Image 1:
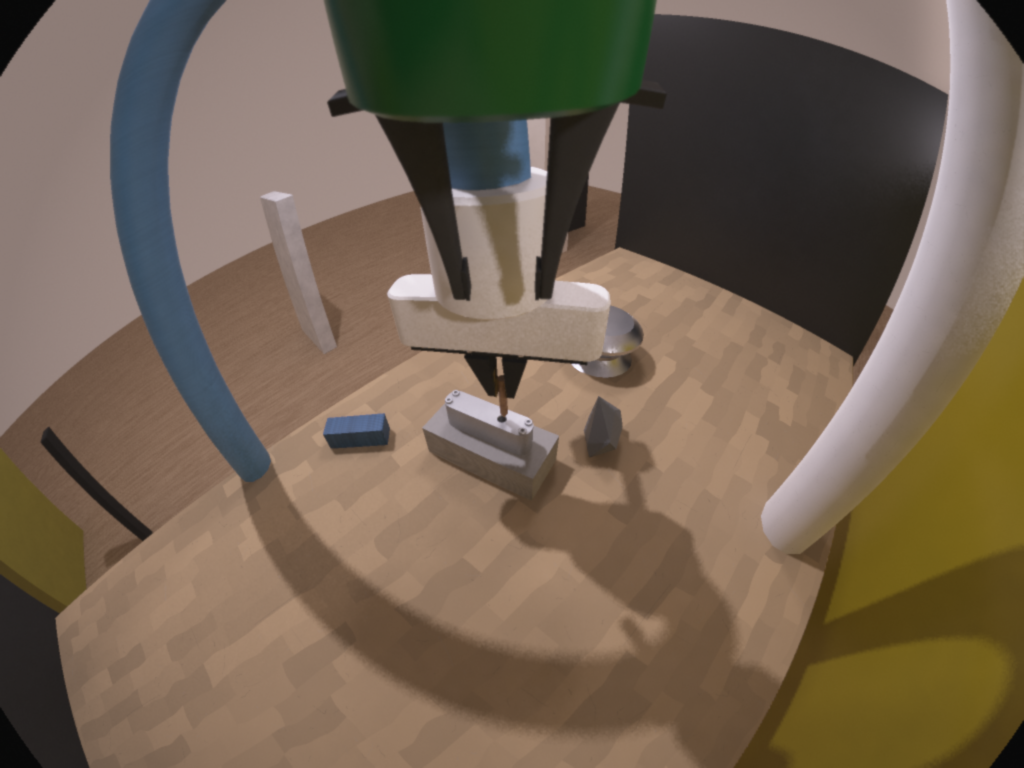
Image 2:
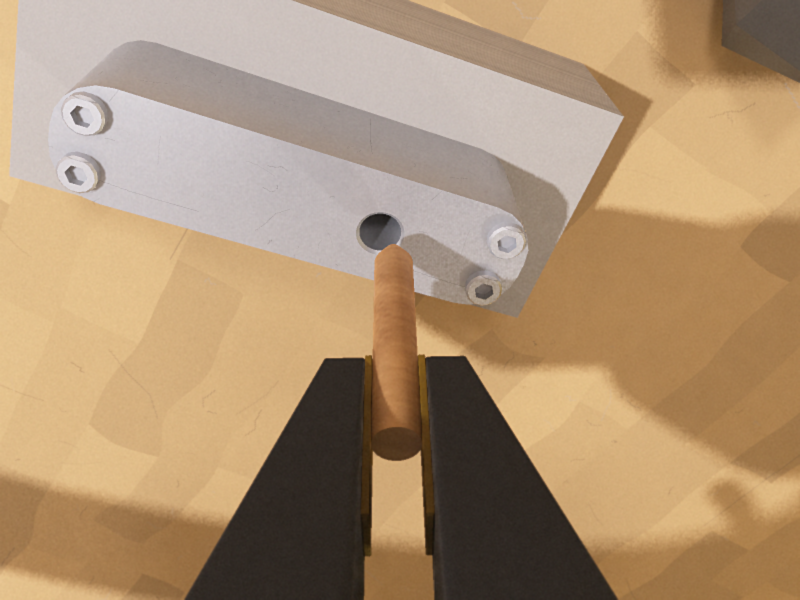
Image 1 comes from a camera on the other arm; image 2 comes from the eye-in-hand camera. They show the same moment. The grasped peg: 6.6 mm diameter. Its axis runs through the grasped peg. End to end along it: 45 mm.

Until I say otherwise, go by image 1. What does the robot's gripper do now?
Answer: Swing the grasped peg's tail end 4° away from the camera, pivoting on its tip. Shift the grasped peg 0.0021 m left and 0.0010 m away from the camera. Then guide it straight in.
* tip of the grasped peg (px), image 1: (504, 415)
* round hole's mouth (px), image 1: (501, 418)
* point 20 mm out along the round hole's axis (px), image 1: (501, 402)
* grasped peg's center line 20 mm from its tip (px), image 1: (503, 399)
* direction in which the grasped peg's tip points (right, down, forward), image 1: [0.02, 0.67, 0.74]
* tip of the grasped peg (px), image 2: (393, 250)
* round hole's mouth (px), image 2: (380, 233)
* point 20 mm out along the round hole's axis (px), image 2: (380, 294)
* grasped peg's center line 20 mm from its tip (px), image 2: (394, 322)
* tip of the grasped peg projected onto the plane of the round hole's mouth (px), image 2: (393, 236)
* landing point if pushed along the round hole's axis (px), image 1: (504, 419)
